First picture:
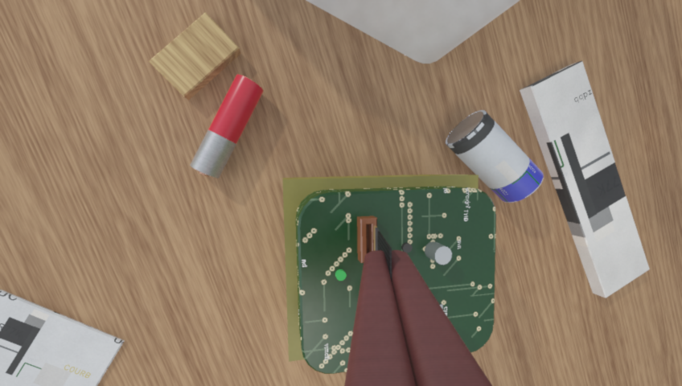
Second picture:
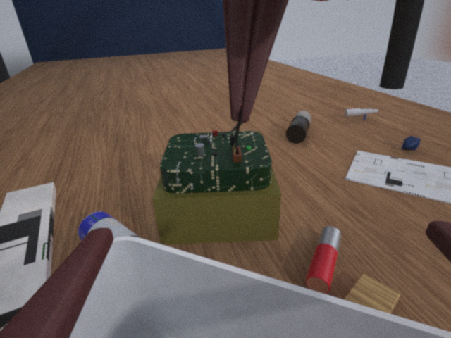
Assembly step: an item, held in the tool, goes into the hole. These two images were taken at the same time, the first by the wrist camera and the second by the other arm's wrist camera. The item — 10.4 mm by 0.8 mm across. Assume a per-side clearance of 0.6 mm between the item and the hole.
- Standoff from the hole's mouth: 0.2 mm
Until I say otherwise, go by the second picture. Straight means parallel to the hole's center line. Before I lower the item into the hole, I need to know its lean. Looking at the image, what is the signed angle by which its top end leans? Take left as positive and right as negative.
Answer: -10°
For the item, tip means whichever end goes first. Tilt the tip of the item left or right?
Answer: Right
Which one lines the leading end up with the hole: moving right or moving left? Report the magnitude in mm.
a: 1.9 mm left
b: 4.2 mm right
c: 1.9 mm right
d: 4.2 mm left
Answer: c
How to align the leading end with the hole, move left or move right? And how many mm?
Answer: Right, 1.9 mm
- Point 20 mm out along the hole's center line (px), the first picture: (390, 256)
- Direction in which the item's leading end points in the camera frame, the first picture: [-0.01, -0.07, 1.00]
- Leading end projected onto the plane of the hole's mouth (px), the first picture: (374, 240)
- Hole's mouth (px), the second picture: (236, 150)
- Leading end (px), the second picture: (234, 150)
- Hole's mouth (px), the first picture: (369, 240)
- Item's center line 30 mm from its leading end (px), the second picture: (241, 109)
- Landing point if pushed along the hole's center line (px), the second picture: (234, 150)
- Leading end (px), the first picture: (374, 240)
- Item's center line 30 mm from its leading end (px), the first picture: (390, 268)
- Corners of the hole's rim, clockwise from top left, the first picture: (366, 224), (371, 224), (372, 256), (367, 257)
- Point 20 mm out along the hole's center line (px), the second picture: (236, 123)
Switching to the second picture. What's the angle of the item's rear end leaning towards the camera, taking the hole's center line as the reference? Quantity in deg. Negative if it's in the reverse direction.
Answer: -1
